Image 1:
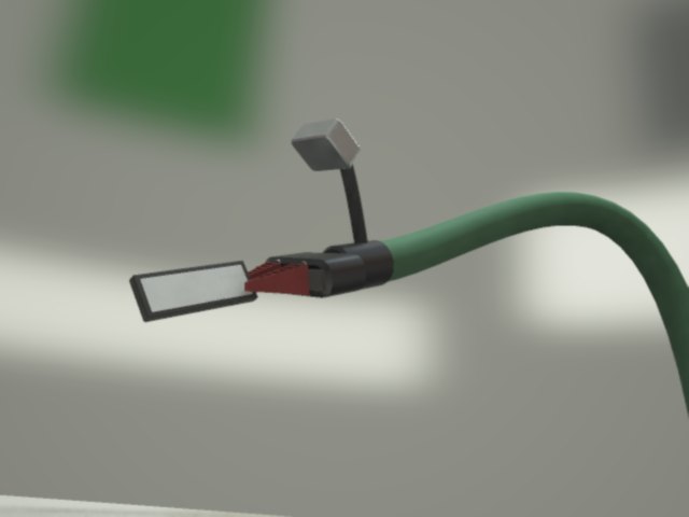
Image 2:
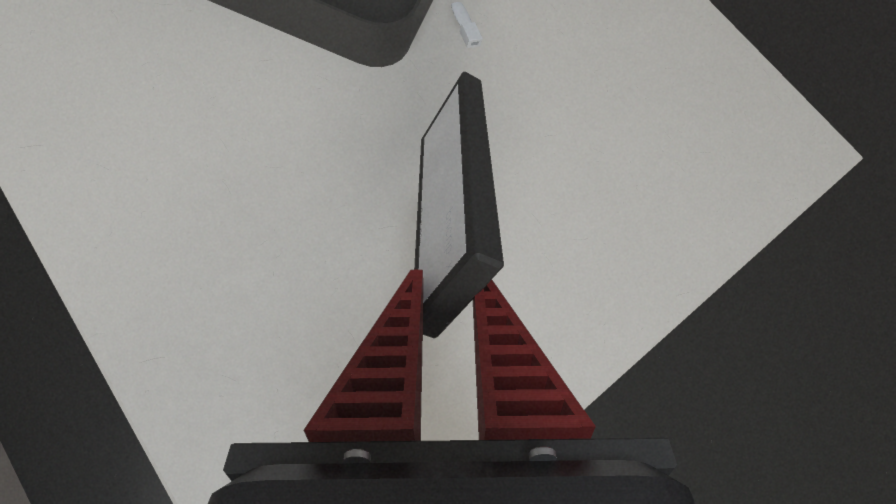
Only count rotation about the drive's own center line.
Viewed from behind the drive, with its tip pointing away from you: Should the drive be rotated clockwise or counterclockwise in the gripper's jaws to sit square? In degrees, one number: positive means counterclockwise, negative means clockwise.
30
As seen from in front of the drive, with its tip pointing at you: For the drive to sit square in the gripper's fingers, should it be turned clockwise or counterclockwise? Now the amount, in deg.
Clockwise, 30 degrees
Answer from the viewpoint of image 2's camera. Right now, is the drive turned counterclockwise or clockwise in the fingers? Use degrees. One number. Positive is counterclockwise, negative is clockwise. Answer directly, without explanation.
-30
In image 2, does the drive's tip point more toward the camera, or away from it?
Away
